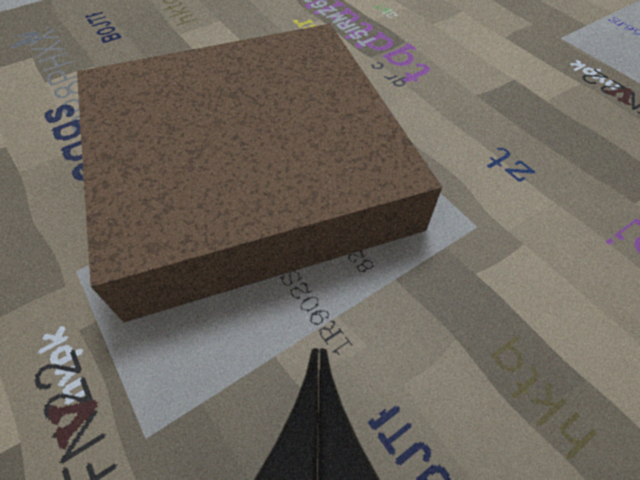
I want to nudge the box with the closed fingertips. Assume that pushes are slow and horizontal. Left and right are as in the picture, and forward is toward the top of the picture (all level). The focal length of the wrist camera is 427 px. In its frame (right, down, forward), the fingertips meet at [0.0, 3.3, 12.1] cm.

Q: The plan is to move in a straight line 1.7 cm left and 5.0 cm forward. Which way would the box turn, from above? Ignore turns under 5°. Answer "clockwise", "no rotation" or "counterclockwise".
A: no rotation

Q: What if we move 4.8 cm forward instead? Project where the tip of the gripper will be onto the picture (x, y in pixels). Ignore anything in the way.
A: [319, 219]
